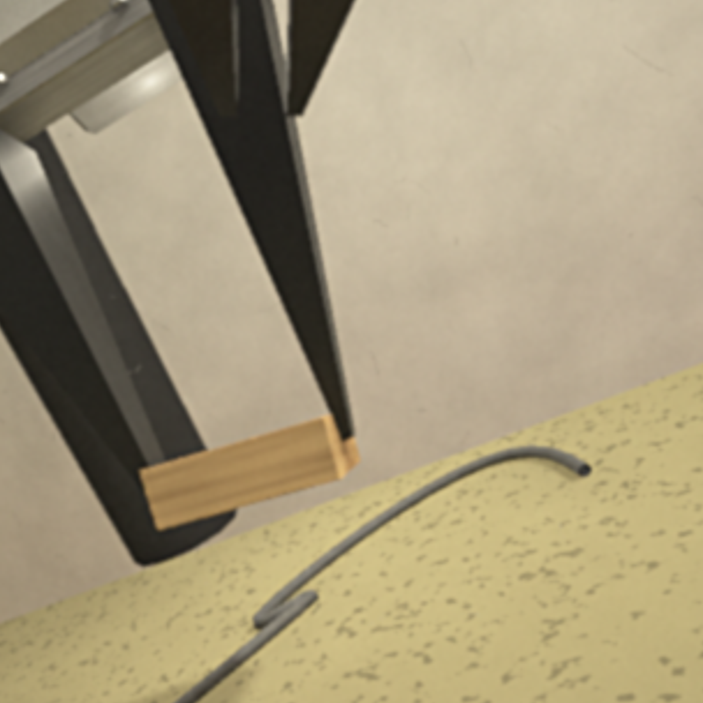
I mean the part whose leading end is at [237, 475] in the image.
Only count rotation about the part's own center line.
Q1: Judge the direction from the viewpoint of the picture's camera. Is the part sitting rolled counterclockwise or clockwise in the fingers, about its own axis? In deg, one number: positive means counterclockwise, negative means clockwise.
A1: -8.2

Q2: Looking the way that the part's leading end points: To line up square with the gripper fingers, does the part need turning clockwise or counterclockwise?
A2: Clockwise

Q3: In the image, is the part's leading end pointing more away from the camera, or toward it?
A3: Toward

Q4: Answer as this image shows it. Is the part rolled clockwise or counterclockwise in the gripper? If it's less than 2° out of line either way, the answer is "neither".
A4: Clockwise
